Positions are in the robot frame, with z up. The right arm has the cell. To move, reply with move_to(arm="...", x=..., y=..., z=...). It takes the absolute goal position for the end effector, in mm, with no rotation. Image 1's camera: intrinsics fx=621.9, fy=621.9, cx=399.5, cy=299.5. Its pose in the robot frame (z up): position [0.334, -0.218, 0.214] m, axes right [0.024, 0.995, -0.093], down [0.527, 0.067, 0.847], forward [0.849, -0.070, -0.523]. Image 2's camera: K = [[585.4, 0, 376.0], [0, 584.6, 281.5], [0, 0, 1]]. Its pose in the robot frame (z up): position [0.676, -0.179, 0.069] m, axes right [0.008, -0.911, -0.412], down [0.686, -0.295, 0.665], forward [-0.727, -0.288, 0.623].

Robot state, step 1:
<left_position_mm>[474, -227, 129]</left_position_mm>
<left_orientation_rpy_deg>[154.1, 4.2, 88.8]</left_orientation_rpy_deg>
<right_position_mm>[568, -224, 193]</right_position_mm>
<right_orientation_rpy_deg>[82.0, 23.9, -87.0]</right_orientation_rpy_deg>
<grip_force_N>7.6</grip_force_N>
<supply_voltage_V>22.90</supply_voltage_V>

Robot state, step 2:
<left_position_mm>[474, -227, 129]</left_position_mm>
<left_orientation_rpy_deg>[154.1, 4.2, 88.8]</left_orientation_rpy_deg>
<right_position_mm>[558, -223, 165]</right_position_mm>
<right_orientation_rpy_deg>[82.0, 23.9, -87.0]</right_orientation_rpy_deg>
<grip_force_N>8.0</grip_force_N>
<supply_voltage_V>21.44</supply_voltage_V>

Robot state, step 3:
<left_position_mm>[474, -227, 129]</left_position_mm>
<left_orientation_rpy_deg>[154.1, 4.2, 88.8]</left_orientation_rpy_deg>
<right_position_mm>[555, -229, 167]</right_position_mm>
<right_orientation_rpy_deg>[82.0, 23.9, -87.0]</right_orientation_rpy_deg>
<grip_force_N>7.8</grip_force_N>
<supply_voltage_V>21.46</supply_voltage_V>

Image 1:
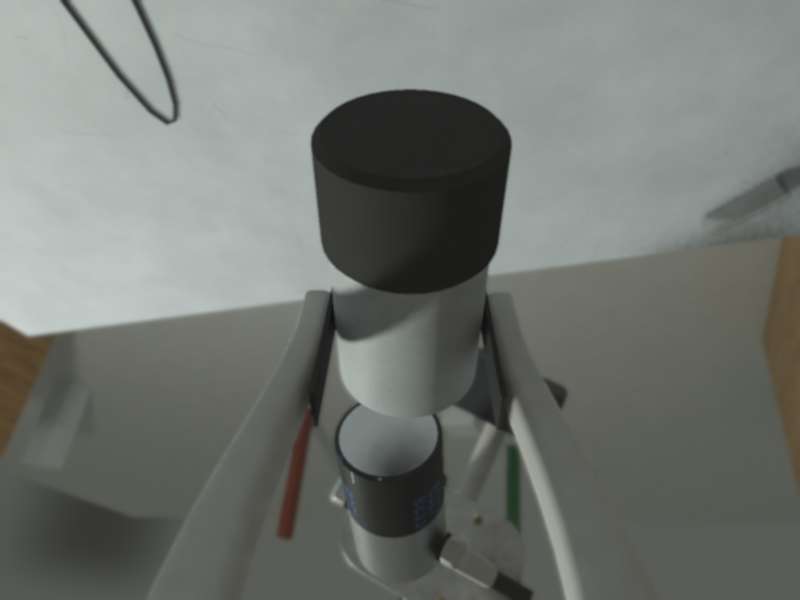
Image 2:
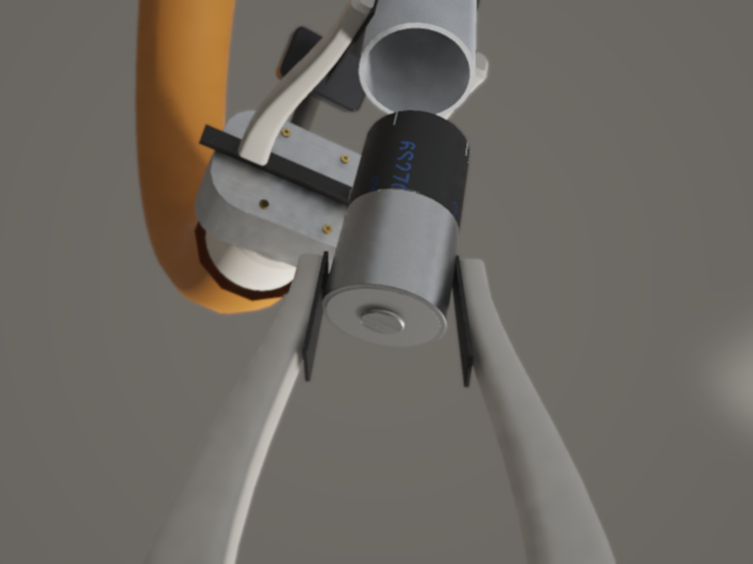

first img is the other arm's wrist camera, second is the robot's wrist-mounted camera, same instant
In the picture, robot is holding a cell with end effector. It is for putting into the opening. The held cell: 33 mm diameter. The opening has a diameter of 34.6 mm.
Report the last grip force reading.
7.8 N
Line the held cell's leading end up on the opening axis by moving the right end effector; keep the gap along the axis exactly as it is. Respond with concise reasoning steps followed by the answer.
Now at [555, -229, 167]
Move by [2, 5, -6]
x: 555 + 2 = 557
y: -229 + 5 = -224
z: 167 - 6 = 161
So: move_to(arm="right", x=557, y=-224, z=161)
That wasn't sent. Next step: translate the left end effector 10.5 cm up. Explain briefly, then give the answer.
Now at [474, -227, 129]
Move by [0, 0, 105]
x: 474 + 0 = 474
y: -227 + 0 = -227
z: 129 + 105 = 234
So: move_to(arm="left", x=474, y=-227, z=234)
